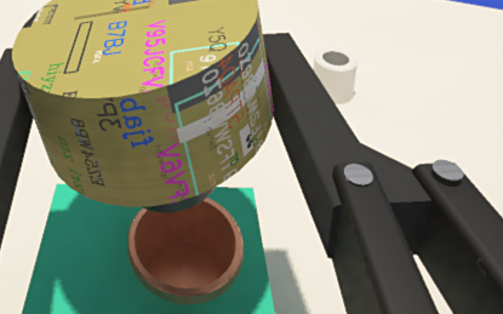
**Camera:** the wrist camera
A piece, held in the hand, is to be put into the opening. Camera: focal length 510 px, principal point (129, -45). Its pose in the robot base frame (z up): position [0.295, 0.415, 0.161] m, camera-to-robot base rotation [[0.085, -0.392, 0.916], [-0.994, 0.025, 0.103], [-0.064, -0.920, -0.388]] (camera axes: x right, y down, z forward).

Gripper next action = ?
Swing the piece's upper end 9° to the right, pivoting on its lower end. Move the piece 3 mm to the right. Then slide it straight in.

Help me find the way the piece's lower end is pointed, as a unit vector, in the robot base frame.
[0.00, -0.16, -0.99]

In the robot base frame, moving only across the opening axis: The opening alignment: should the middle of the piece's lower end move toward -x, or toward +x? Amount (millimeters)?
0 mm

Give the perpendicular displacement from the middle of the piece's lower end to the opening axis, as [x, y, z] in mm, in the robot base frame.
[0.1, -2.8, 0.0]

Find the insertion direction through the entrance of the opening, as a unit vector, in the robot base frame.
[0.00, 0.00, -1.00]
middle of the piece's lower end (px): (171, 170)
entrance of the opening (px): (184, 238)
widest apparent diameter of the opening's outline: 102 px
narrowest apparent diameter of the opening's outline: 91 px
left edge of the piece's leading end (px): (123, 176)
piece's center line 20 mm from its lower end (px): (156, 111)
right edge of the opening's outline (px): (235, 238)
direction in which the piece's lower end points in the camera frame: [0.22, 0.90, 0.37]
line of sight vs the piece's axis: 45°
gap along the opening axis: 26 mm
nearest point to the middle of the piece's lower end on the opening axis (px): (182, 170)
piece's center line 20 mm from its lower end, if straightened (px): (169, 110)
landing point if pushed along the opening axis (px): (174, 238)
